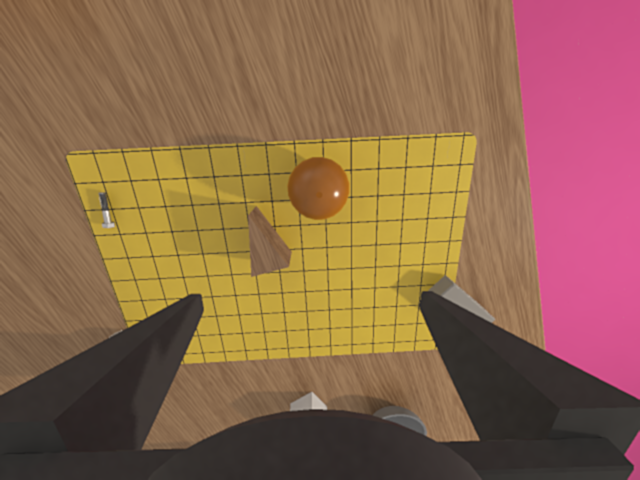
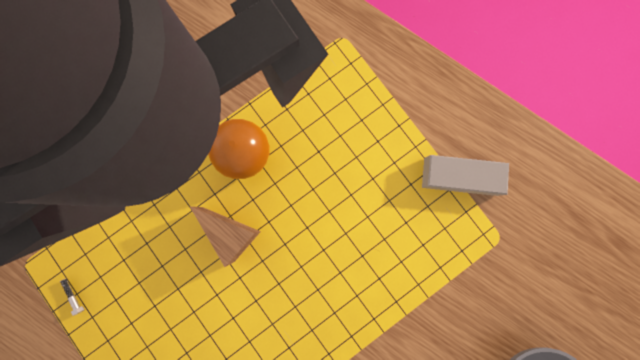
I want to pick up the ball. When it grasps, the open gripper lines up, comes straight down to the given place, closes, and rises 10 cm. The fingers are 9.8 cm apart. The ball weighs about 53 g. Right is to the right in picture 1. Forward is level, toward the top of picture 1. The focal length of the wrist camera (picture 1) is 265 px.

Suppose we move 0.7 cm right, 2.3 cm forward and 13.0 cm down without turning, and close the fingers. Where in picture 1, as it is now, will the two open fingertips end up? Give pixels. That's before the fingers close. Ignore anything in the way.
(263, 194) and (374, 194)

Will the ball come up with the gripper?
Yes.
